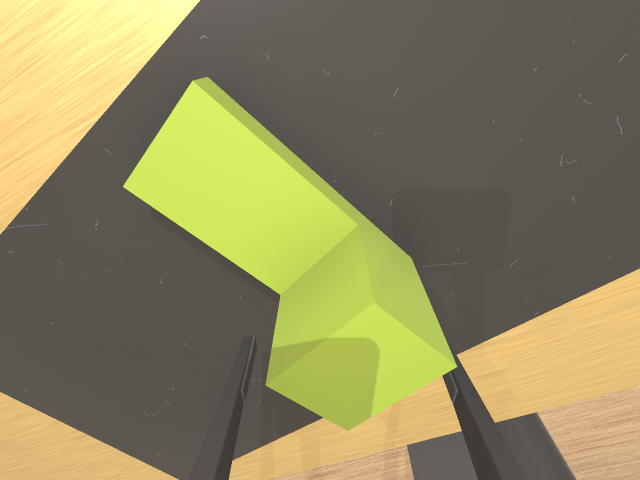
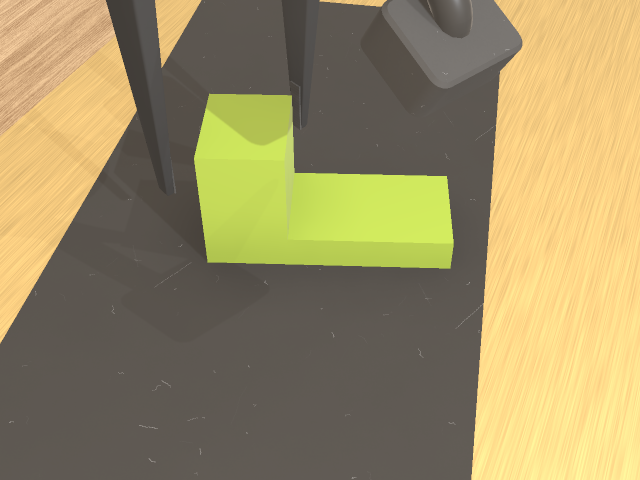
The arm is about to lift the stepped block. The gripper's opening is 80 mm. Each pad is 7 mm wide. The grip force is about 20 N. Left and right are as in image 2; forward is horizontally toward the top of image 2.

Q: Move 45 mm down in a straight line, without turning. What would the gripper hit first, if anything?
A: The table
